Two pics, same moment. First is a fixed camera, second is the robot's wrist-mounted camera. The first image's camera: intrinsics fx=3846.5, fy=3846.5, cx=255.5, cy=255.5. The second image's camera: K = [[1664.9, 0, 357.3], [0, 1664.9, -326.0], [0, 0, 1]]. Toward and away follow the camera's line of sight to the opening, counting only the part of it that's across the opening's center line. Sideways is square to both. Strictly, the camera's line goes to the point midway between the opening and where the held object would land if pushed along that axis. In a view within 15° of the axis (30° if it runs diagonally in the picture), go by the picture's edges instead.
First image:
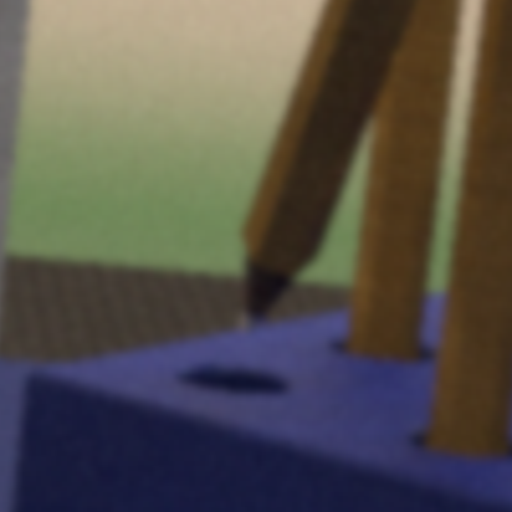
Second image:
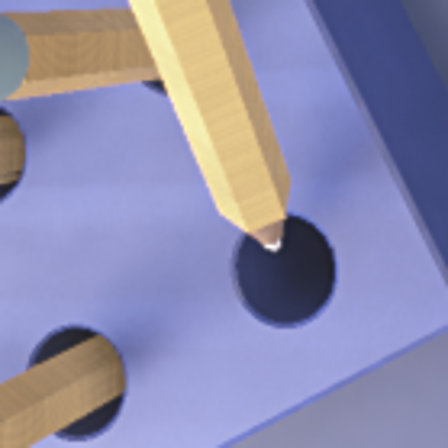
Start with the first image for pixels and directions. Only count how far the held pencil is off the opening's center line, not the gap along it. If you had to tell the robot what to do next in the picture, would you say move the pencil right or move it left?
I'd say move it left.
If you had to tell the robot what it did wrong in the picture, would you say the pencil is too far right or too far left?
I'd say it's too far right.
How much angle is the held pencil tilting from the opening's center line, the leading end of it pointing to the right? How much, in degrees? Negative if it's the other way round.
-10
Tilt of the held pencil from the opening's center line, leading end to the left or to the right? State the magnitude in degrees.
Left, 10°
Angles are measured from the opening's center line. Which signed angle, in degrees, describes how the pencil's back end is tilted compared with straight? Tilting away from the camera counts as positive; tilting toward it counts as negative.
-32°
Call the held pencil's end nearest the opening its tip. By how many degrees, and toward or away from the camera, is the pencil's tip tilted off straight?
32 degrees, away from the camera.
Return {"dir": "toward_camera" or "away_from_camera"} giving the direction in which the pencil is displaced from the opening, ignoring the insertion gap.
{"dir": "toward_camera"}
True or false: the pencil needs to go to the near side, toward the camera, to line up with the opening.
False
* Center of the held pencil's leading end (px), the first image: x=247, y=331
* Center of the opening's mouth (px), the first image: x=233, y=379
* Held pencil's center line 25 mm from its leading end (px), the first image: x=301, y=186
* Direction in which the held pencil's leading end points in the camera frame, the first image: [-0.26, 0.70, 0.67]
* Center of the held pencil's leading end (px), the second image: x=275, y=246
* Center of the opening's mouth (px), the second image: x=284, y=269
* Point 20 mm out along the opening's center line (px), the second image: x=235, y=295
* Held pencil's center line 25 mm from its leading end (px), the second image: x=240, y=157
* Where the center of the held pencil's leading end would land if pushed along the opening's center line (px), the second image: x=291, y=239
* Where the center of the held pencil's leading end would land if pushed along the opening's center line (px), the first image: x=240, y=387
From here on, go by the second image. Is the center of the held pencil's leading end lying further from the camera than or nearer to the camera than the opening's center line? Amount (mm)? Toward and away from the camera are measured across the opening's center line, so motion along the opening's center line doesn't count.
Nearer, 2.7 mm
